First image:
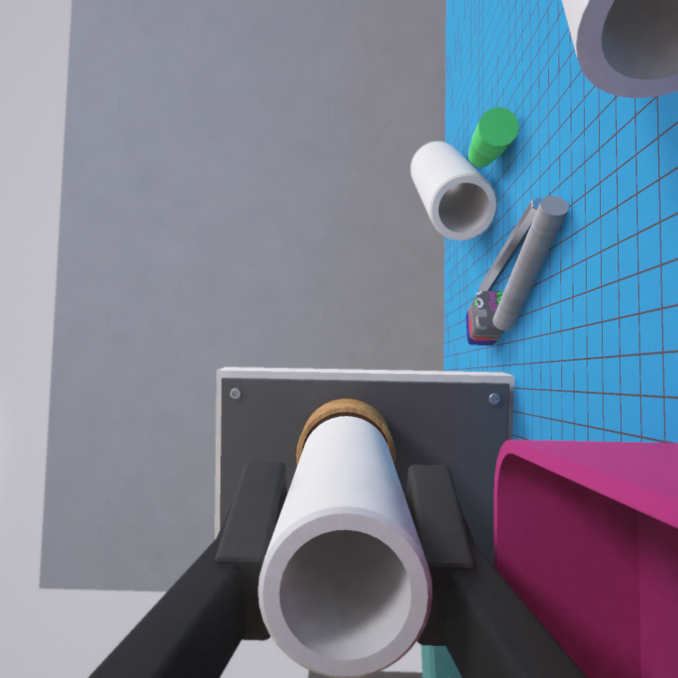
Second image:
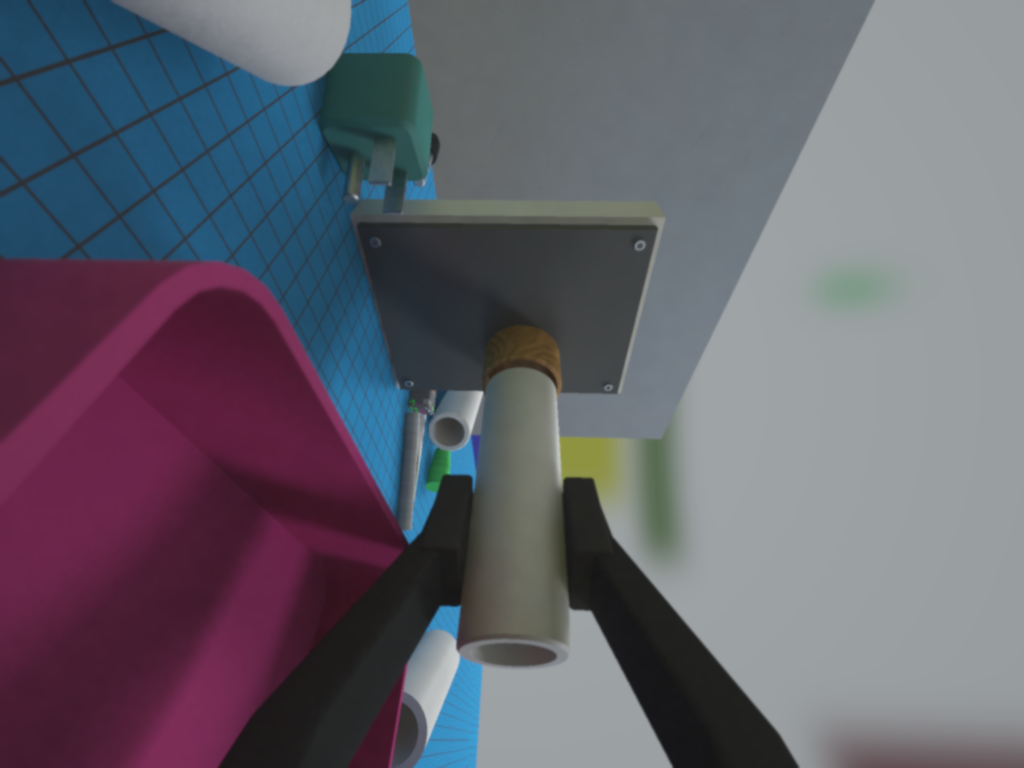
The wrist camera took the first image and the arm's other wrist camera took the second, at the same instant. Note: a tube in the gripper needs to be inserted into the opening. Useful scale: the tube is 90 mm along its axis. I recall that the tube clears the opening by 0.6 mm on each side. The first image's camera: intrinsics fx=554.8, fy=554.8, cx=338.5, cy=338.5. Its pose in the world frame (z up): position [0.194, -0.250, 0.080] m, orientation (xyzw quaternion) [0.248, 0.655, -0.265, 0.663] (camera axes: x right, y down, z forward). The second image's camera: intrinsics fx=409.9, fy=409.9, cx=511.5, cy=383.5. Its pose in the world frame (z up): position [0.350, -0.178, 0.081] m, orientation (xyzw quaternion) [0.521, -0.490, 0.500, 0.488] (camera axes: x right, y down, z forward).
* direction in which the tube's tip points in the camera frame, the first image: [0.01, -0.02, 1.00]
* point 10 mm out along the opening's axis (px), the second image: x=520, y=404
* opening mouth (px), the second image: x=521, y=387
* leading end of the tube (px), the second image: x=520, y=393
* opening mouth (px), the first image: x=345, y=456
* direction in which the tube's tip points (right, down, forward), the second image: [0.04, -0.69, 0.72]
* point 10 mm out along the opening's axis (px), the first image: x=345, y=463
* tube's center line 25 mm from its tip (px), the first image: x=346, y=481
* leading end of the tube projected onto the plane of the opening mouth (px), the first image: x=346, y=456
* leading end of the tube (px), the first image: x=346, y=459
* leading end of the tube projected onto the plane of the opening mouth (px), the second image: x=520, y=386
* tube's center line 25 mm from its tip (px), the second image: x=519, y=443
